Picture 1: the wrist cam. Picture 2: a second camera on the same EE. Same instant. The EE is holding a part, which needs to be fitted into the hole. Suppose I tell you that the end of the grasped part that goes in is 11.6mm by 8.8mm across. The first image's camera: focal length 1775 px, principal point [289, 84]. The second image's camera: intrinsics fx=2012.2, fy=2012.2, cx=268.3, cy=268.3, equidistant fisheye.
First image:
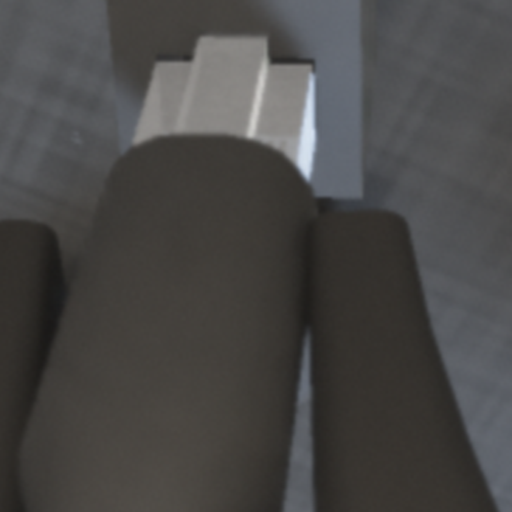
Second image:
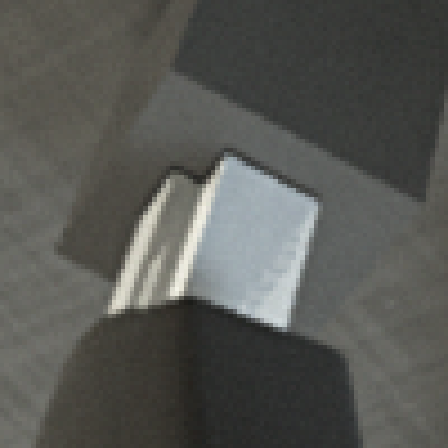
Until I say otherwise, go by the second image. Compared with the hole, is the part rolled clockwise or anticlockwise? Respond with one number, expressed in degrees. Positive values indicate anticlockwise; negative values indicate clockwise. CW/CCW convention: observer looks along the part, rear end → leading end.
0
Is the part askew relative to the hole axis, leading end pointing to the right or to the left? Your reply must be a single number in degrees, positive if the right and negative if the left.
0
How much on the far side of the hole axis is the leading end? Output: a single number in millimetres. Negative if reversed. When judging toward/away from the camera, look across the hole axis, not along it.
0.0
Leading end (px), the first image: [236, 99]
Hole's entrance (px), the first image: [237, 96]
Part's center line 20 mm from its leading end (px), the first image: [201, 261]
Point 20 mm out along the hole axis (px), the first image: [200, 257]
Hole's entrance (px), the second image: [232, 229]
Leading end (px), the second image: [233, 232]
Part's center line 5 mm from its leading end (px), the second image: [217, 283]
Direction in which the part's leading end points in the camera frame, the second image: [0.19, -0.66, 0.73]
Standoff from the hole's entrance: 0.2 mm
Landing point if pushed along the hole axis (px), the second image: [234, 230]
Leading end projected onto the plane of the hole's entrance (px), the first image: [237, 98]
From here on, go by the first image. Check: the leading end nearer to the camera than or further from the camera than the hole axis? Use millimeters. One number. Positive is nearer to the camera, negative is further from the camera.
-0.2
